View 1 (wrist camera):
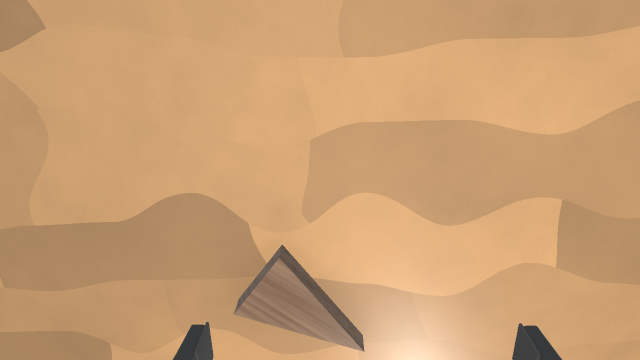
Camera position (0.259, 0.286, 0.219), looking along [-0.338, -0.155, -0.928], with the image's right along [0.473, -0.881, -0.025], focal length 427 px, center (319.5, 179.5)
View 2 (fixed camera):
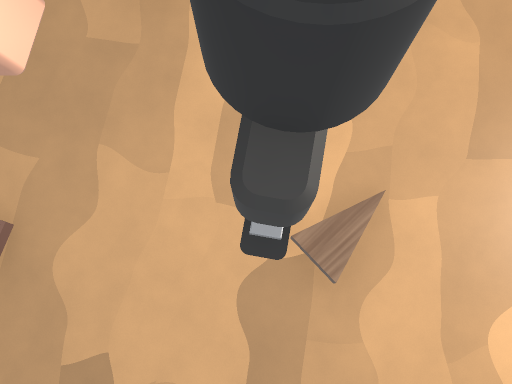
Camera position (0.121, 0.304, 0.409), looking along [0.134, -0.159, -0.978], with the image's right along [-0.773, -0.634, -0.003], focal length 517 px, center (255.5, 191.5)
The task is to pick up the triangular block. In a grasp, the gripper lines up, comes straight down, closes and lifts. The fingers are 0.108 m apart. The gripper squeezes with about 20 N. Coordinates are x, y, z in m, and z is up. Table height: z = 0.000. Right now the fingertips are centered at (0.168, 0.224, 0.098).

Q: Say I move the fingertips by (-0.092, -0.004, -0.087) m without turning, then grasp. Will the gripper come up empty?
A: No.

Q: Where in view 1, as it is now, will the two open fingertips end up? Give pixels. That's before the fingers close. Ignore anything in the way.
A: (197, 343) and (370, 344)

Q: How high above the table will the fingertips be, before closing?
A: 0.011 m

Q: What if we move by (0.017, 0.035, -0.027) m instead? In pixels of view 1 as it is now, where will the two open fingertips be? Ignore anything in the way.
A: (163, 225) and (440, 224)

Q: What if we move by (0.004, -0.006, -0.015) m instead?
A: (238, 310) and (518, 311)

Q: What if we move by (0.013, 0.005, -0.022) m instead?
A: (225, 271) and (502, 271)

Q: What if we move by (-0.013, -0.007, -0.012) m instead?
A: (222, 347) and (496, 349)
